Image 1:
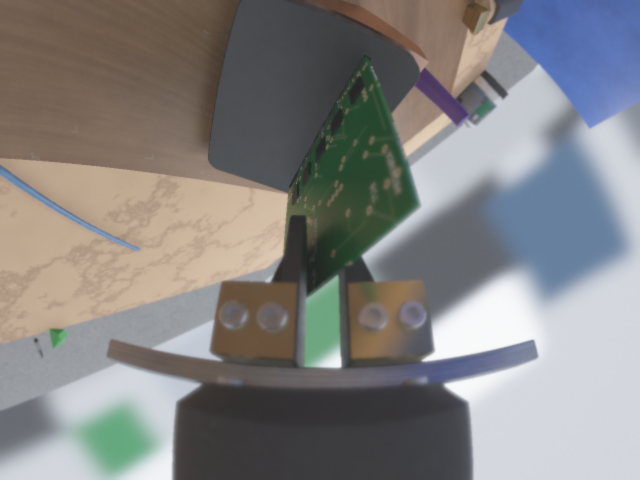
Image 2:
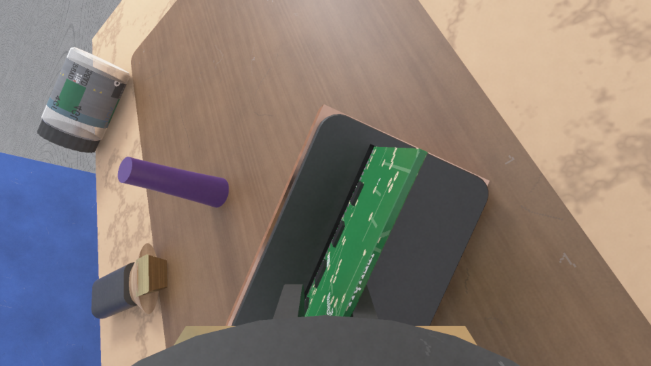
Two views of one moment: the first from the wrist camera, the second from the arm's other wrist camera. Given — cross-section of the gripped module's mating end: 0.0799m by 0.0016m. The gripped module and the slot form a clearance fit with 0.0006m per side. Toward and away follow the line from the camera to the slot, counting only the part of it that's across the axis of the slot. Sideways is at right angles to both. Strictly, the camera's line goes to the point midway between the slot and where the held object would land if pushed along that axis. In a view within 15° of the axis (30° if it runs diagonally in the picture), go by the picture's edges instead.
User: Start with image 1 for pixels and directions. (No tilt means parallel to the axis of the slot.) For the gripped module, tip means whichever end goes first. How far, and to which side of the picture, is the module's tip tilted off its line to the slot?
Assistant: 7° to the left
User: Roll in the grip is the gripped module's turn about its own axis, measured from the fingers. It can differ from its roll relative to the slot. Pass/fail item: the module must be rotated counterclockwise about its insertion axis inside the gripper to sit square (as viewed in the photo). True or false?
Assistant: True
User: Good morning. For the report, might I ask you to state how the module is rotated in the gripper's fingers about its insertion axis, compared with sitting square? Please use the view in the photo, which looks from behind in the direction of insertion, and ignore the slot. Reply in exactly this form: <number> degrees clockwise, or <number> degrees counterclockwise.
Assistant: 24 degrees clockwise
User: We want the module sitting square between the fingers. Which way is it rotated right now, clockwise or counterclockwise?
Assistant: Right now it's rotated clockwise, by 24°.
